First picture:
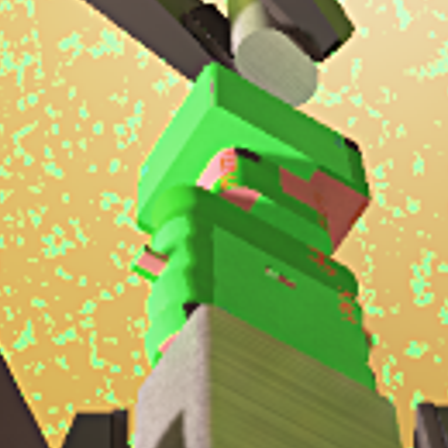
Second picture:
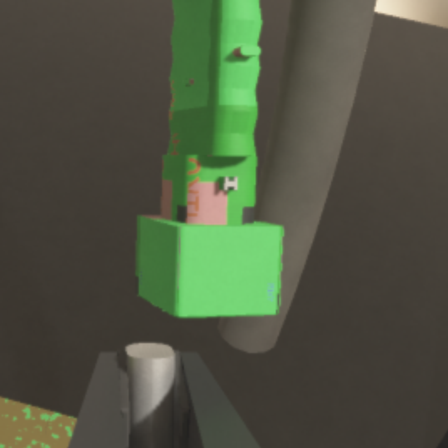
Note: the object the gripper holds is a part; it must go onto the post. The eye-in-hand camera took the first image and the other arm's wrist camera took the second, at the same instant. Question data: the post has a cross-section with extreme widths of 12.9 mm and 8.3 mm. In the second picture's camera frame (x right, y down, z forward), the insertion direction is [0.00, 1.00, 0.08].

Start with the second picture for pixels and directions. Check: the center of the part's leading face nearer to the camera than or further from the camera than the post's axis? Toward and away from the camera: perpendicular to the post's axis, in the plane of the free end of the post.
Further
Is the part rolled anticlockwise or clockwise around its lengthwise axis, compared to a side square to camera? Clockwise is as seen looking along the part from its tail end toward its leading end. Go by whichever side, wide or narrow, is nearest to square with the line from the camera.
Anticlockwise
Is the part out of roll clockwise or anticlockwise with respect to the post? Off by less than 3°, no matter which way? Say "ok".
Anticlockwise
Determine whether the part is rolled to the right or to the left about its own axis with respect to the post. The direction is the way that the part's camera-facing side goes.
Right
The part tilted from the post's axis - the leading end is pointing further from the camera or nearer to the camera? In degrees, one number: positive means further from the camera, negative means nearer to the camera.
1
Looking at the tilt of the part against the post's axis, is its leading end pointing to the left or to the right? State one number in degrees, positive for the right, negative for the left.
-1
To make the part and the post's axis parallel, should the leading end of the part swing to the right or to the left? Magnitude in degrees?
Right, 1°
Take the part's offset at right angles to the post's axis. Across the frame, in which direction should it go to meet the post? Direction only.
left
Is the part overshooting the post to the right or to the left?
right
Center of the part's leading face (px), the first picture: (249, 160)
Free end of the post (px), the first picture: (277, 69)
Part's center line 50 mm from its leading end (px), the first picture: (263, 353)
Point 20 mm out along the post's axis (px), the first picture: (289, 126)
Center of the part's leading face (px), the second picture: (203, 303)
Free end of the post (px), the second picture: (149, 350)
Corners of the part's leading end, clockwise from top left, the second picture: (133, 293), (226, 291), (282, 315), (175, 318)
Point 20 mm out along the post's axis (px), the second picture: (150, 239)
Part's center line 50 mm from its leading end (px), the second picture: (213, 25)
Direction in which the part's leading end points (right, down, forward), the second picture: [-0.02, 0.99, 0.11]
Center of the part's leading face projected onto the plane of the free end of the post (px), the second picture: (202, 345)
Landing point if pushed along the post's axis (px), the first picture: (245, 137)
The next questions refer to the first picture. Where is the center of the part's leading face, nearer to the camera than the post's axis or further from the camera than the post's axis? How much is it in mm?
Further, 9.1 mm
